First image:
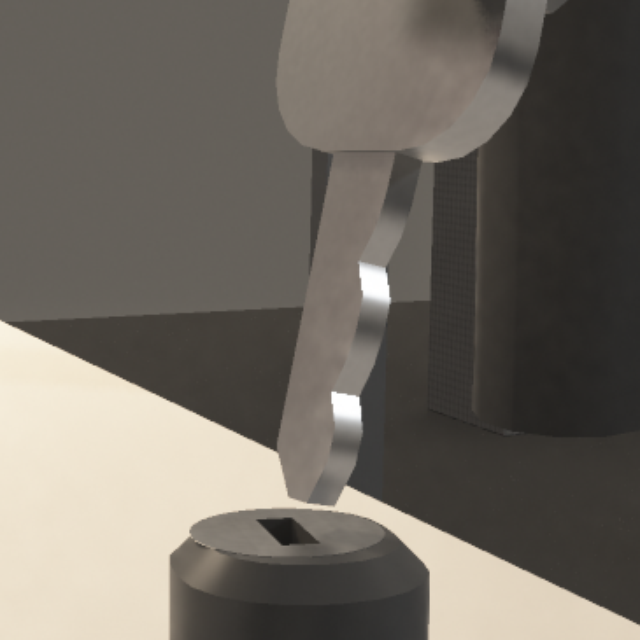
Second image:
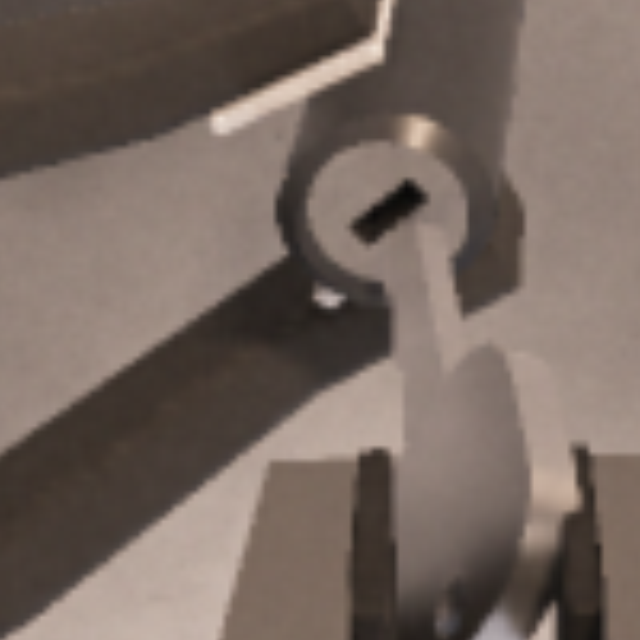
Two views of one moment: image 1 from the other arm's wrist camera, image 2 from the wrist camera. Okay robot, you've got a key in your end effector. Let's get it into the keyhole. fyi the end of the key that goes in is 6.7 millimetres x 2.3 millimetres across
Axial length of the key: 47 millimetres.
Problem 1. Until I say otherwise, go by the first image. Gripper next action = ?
Tilt the key's tail end 10.3° left and 7.9° toward the camera, pivoting on its tip. Twist it 20.9° clockwise, as seen from its tail end. Shift the key 1.6 mm left and 1.0 mm toward the camera. Then slide it straight in.

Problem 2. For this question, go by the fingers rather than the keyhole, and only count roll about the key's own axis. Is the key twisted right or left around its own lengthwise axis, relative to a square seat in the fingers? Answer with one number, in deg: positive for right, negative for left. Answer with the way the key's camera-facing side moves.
-27.6

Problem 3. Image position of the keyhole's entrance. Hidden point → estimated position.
[287, 531]

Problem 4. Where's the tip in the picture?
[311, 502]

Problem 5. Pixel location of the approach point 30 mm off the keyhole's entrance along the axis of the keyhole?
[292, 71]

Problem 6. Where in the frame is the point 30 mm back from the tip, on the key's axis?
[395, 61]

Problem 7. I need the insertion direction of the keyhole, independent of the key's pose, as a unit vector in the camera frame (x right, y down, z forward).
[-0.01, 1.00, 0.04]

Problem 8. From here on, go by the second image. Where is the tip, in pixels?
[406, 235]

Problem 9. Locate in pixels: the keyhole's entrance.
[388, 212]

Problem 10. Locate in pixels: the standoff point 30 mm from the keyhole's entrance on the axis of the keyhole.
[340, 431]

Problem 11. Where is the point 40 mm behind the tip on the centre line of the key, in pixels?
[470, 594]

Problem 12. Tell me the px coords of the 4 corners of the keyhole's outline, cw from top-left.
[345, 226], [408, 177], [431, 198], [367, 247]

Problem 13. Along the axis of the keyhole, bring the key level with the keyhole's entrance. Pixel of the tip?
[408, 224]

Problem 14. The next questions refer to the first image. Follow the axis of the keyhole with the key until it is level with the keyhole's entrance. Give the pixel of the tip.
[311, 528]

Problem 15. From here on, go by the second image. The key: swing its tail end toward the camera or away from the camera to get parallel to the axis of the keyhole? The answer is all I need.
Toward

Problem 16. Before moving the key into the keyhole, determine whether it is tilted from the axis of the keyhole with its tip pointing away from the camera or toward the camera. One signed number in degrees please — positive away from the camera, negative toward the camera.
-3.3
